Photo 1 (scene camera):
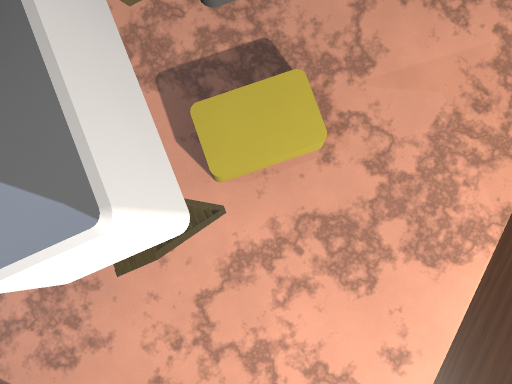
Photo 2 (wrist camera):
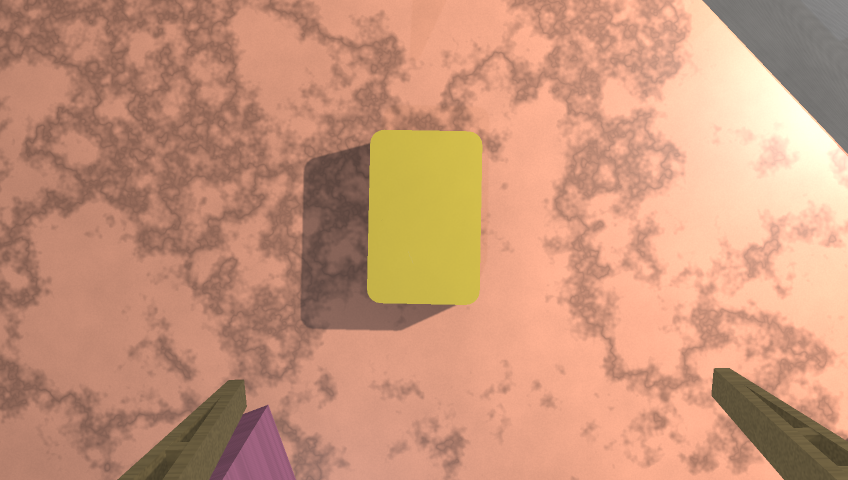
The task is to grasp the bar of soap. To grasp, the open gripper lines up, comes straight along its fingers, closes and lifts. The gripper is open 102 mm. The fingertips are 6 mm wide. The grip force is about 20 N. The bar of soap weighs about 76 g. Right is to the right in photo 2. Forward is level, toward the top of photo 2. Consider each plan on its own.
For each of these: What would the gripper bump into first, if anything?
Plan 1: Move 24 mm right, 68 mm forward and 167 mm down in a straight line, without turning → The bar of soap
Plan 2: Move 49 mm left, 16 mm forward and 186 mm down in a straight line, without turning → The bar of soap
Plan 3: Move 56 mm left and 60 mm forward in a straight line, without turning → Nothing
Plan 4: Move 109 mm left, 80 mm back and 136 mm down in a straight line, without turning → Nothing
